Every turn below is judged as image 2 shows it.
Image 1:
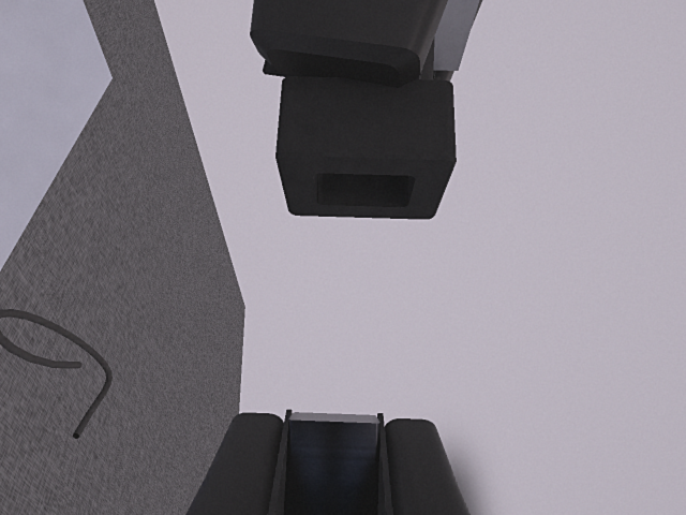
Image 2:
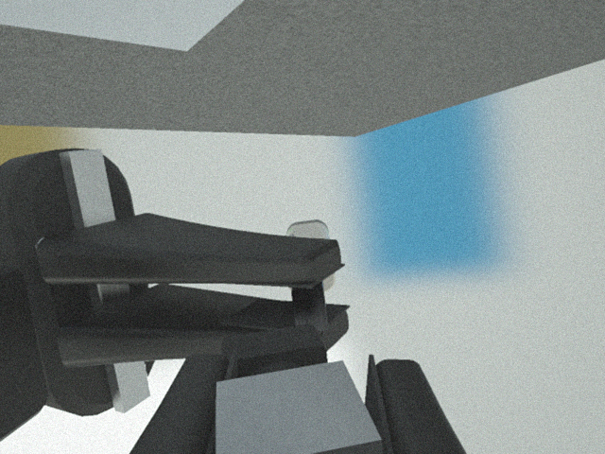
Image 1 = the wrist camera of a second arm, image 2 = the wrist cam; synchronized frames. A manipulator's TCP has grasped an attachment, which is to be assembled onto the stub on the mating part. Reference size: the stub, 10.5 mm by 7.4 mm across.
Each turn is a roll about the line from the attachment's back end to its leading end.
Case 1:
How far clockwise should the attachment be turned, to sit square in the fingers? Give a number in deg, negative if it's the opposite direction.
8
